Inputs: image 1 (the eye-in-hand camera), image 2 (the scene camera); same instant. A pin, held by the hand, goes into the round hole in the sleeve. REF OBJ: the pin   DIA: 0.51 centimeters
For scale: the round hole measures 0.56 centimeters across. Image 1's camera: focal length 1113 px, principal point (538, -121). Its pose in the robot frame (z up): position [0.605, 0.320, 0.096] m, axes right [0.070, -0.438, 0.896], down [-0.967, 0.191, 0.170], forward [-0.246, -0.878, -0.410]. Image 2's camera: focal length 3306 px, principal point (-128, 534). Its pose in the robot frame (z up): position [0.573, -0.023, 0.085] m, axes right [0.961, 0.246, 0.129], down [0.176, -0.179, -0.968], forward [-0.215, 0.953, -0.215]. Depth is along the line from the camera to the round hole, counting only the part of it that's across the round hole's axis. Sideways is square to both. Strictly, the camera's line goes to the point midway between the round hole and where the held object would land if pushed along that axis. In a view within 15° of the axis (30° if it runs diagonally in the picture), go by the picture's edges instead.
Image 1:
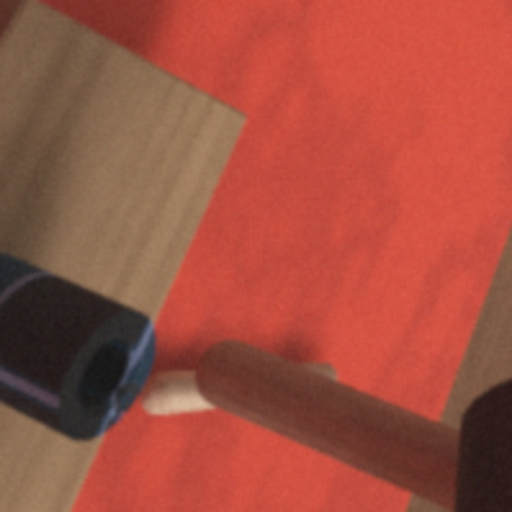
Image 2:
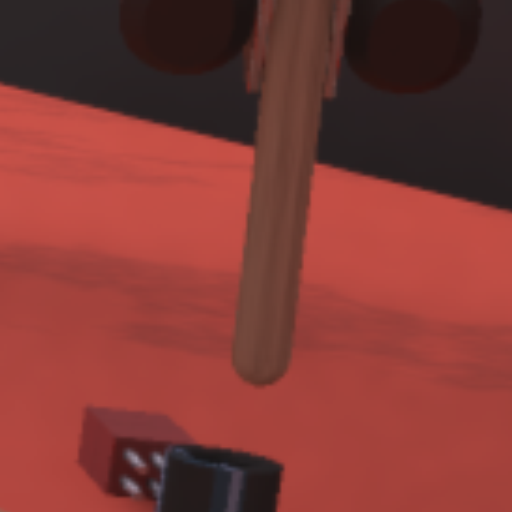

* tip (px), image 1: (202, 362)
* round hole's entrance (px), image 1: (109, 375)
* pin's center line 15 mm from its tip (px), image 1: (359, 429)
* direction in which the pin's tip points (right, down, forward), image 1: [-0.92, -0.19, 0.35]
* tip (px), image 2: (257, 385)
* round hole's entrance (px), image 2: (224, 458)
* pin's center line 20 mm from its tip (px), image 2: (284, 155)
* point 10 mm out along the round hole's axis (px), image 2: (241, 347)
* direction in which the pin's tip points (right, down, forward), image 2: [-0.08, 0.96, 0.26]
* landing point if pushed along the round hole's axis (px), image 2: (244, 468)
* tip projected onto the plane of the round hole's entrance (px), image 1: (135, 332)

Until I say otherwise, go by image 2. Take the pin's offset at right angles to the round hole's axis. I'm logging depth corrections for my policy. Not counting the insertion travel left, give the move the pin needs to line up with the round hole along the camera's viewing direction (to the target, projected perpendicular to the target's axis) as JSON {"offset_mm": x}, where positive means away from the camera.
{"offset_mm": 3.2}

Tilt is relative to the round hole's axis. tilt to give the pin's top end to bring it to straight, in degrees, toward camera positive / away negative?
-3°

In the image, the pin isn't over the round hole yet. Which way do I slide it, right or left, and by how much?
Left, 1.9 mm

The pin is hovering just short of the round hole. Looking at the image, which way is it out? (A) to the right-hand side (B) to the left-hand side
A

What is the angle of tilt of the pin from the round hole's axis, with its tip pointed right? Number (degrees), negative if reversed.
2

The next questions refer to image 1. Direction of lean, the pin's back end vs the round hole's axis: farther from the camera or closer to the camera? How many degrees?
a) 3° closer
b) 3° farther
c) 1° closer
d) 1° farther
b

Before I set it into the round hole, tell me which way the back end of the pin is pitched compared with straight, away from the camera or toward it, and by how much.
Away from the camera by 3°
